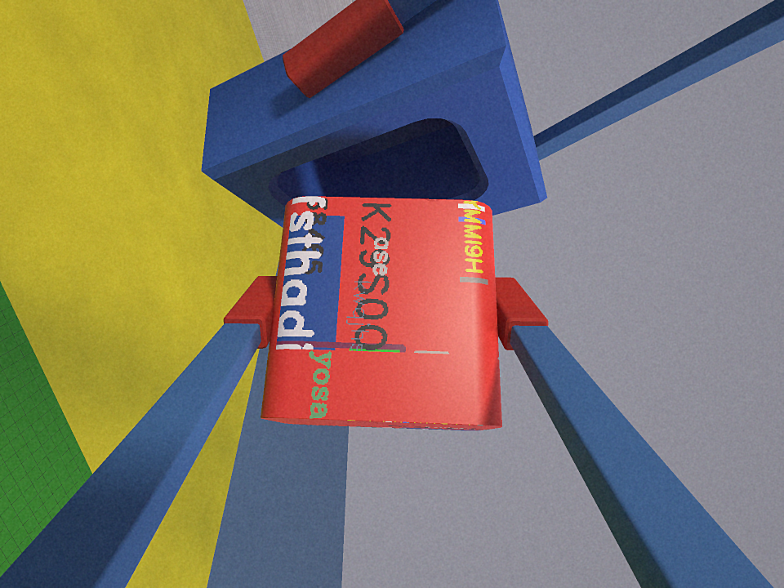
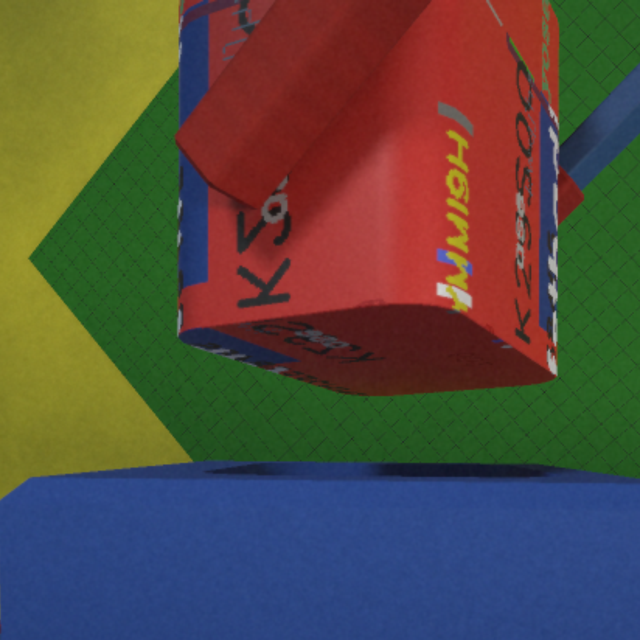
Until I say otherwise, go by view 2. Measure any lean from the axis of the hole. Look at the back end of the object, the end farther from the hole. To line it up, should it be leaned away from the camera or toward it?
Toward it
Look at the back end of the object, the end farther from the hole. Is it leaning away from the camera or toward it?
Away
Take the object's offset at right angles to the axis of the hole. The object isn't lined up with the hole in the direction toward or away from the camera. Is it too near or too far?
Too near
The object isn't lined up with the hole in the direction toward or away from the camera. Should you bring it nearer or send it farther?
Farther
